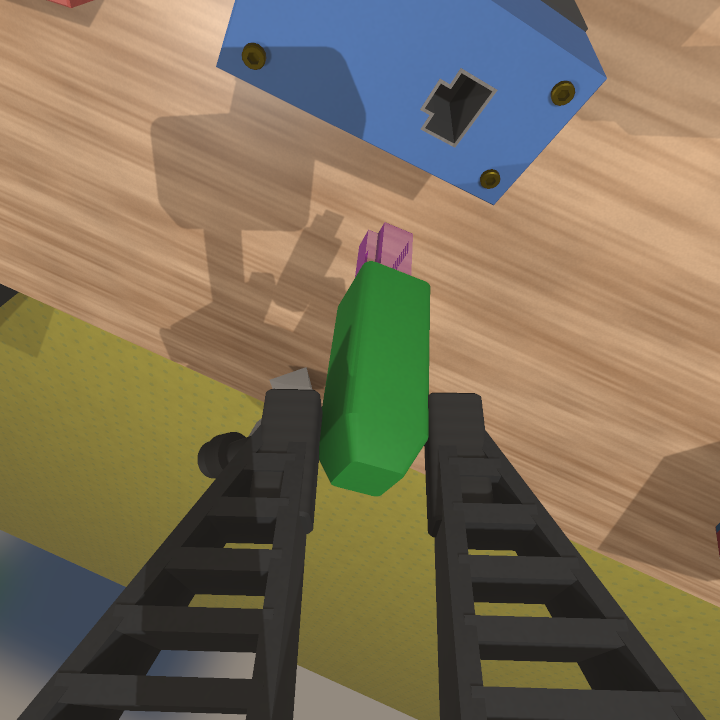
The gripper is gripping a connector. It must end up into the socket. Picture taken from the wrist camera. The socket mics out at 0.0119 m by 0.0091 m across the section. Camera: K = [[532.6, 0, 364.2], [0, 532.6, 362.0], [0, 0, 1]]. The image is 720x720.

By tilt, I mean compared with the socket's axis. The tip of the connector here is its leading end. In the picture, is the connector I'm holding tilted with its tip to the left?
No
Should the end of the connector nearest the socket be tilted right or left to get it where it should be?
left
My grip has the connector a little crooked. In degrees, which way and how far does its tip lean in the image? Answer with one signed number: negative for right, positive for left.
-3°
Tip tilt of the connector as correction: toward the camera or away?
As correction, the tip should be tilted 2° toward the camera.
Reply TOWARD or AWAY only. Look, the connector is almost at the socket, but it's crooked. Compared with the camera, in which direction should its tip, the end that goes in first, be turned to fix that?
TOWARD
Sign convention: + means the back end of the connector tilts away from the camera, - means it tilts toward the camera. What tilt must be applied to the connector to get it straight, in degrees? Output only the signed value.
+2
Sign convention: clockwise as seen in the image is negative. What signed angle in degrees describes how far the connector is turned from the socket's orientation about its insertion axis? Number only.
4
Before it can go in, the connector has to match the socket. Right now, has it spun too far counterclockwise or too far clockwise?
counterclockwise
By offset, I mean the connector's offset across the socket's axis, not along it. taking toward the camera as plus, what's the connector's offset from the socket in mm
-23.1 mm
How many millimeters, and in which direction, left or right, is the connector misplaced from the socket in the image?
15.6 mm, left
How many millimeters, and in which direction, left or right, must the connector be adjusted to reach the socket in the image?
15.6 mm, right
